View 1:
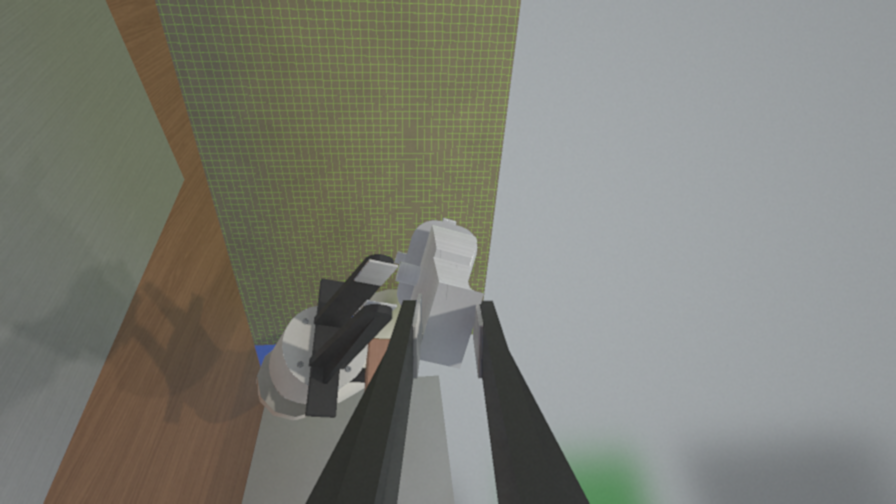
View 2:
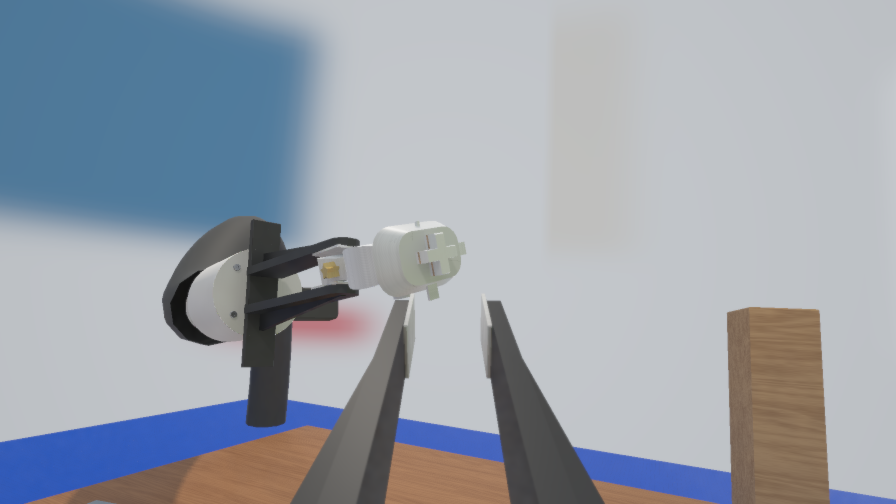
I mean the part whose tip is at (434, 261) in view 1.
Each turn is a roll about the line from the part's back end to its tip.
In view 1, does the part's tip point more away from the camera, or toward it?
Away

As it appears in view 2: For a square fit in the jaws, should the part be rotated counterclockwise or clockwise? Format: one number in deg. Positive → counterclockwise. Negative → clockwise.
-16
